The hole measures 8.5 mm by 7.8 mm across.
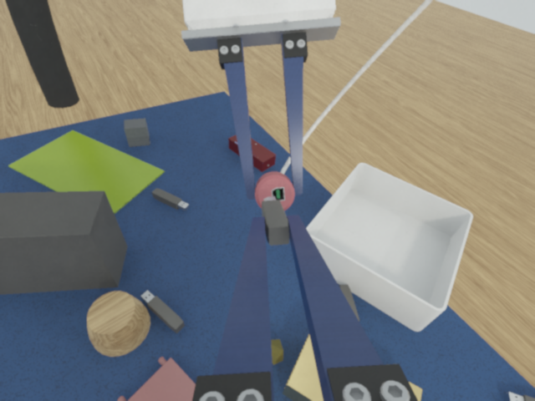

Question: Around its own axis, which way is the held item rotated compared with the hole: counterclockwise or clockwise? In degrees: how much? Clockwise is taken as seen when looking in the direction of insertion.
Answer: clockwise, 3°

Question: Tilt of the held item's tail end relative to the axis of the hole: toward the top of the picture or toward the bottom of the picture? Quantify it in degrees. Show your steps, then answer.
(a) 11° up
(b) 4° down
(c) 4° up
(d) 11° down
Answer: Tip at [269, 202]
50 mm back along its center line: [278, 234]
If it were straight, that would be at [272, 228]
The difference has a component of 5.9 px toward the bottom of the picture
At about 1.89 px/mm, that's 5.9 / 1.89 = 3.1 mm
Its tail end leans asin(3.1 / 50) = 4° that way, so its tip points toward the top of the picture
Answer: b
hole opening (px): [278, 194]
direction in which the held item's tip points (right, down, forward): [-0.09, -0.31, 0.95]
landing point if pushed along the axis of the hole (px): [268, 196]
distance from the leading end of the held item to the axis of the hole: 6.9 mm
